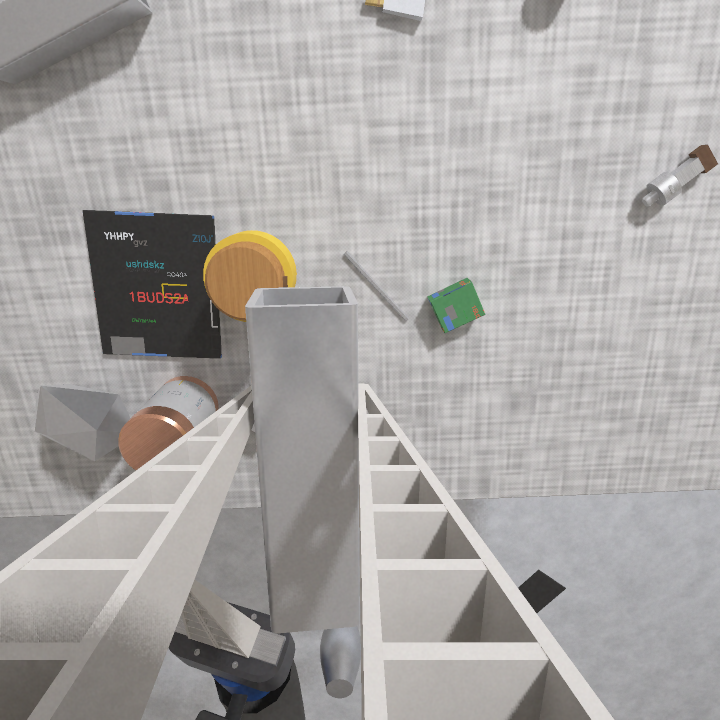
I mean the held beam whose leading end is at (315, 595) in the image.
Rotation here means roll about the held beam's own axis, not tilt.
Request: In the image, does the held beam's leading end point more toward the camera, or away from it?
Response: Away
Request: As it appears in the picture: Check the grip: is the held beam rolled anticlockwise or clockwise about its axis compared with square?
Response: Anticlockwise
